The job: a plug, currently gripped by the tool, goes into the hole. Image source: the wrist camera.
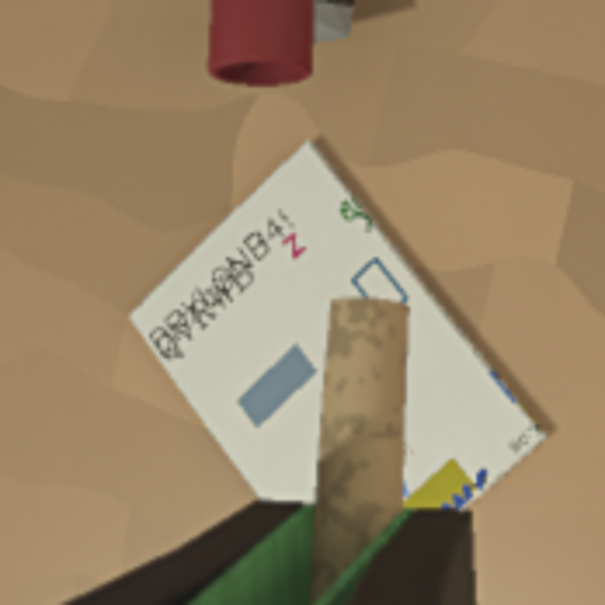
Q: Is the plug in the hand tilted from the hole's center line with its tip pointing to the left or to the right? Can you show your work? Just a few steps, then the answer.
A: Tip at (370, 304)
30 mm back along its center line: (357, 541)
If it were straight, that would be at (377, 541)
The difference has a component of 20.5 px to the left
At about 7.85 px/mm, that's 20.5 / 7.85 = 2.6 mm
Its rear end leans asin(2.6 / 30) = 5° that way, so its tip points to the right
Answer: Right
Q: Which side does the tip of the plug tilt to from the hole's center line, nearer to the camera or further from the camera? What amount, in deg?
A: Further, 5 degrees
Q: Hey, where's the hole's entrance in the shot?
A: (259, 74)
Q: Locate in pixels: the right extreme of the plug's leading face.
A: (409, 308)
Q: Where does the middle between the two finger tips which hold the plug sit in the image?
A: (364, 575)
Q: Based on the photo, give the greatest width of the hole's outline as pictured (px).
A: 86 px
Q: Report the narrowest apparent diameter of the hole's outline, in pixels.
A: 22 px
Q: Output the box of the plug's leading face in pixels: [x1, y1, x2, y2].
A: [330, 297, 409, 312]
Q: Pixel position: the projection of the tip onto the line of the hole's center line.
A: (256, 306)
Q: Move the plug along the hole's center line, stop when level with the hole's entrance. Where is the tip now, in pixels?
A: (370, 73)
